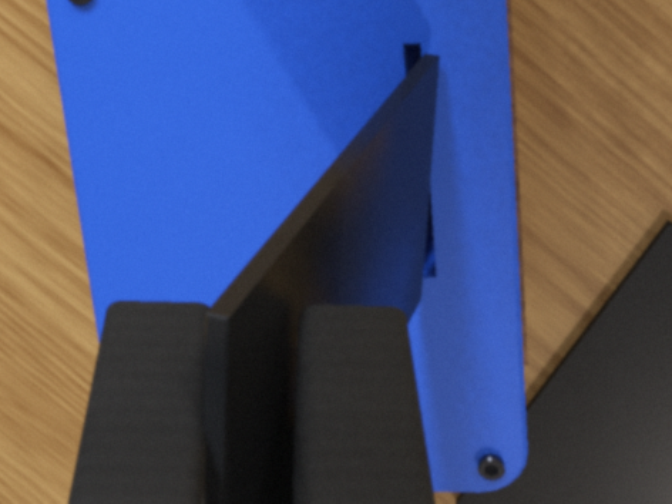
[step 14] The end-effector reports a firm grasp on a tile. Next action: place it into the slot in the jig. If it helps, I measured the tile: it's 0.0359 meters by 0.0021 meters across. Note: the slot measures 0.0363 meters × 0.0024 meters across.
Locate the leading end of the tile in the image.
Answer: (423,178)

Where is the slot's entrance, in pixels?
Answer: (420,163)

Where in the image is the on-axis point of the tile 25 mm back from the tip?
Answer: (375,252)

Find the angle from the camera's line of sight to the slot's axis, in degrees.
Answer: 26

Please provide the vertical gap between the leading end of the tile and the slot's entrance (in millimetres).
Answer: 3.5

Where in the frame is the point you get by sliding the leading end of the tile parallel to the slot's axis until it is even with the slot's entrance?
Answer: (423,166)

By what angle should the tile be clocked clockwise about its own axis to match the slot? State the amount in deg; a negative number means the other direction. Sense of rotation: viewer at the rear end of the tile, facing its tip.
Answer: -7

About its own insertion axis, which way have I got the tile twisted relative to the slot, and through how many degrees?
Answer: Clockwise, through 7 degrees.

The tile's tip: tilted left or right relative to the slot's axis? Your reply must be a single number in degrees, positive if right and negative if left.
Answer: +13

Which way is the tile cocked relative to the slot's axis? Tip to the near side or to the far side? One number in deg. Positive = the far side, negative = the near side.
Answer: +5

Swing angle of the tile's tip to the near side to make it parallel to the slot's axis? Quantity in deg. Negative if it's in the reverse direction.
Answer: +5

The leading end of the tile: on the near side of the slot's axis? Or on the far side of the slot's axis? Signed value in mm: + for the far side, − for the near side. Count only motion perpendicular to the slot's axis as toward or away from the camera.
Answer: +0.4

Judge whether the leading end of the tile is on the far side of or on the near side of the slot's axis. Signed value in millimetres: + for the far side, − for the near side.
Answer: +0.4
